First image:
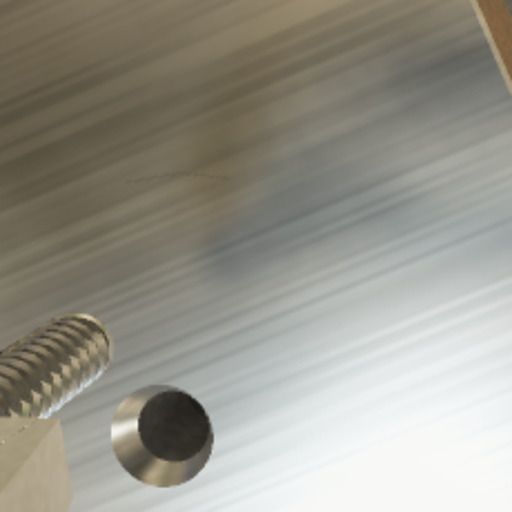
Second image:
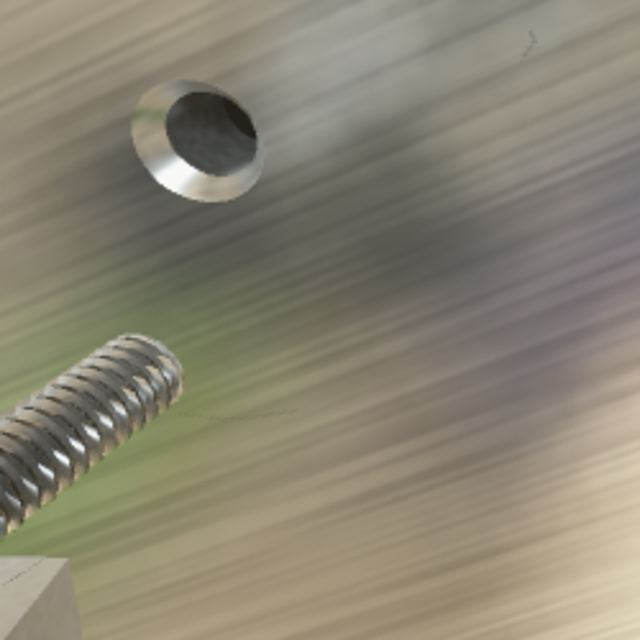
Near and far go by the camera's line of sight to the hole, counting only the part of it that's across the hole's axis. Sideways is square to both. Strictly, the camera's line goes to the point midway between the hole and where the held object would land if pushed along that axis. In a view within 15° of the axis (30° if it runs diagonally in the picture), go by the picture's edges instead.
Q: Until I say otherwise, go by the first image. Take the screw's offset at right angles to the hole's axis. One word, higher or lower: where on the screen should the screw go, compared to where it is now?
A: lower
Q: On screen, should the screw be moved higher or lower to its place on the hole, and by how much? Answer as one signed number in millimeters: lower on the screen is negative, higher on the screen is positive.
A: -10 mm
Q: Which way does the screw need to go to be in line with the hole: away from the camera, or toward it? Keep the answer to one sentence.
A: It needs to go away from the camera.
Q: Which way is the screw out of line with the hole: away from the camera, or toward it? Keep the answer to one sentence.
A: It is out of line toward the camera.
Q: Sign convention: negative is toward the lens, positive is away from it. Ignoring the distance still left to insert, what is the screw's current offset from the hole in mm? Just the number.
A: -8
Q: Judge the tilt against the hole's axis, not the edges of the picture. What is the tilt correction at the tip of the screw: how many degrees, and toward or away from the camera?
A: 6.0° toward the camera
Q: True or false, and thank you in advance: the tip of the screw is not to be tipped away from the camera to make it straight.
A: True
